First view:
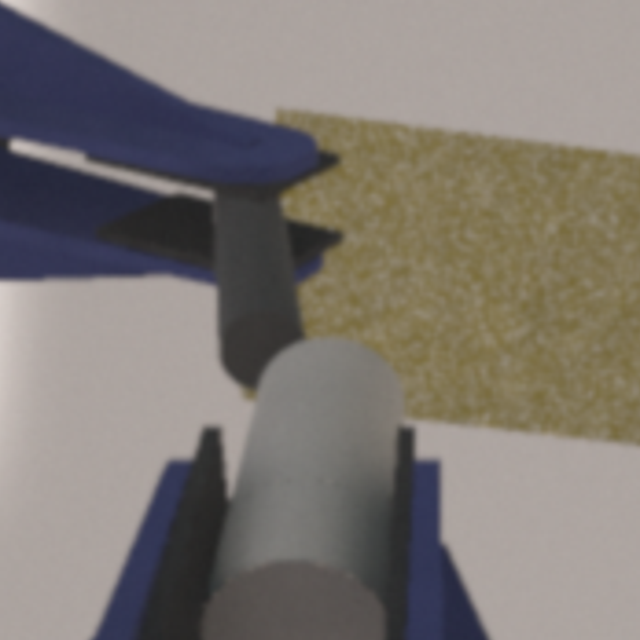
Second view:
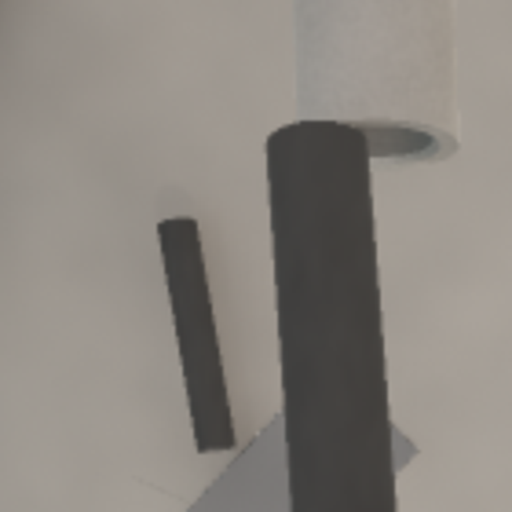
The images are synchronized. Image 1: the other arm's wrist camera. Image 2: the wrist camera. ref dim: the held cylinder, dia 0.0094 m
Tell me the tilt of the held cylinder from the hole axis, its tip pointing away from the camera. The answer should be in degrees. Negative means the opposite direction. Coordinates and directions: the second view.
9
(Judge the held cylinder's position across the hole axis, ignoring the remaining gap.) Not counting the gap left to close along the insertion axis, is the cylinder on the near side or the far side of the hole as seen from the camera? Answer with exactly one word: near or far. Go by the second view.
near
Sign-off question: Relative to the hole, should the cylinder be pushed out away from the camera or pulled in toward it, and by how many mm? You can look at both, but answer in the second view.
Out away from the camera, 7 mm
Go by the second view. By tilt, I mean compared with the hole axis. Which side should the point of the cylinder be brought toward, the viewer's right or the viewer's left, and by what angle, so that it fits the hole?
The viewer's right, 2°
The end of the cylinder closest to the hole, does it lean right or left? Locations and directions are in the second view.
It leans left.
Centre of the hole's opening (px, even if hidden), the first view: (331, 403)
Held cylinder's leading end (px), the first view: (263, 351)
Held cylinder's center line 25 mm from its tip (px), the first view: (254, 270)
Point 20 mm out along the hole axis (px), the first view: (343, 321)
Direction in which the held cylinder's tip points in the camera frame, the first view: [0.18, 0.48, -0.86]
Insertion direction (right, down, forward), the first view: [0.02, 0.54, -0.84]
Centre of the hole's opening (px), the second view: (378, 146)
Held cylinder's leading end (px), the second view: (317, 145)
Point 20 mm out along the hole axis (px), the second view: (384, 353)
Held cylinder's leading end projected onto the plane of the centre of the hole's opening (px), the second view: (316, 123)
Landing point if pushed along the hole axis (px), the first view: (261, 360)
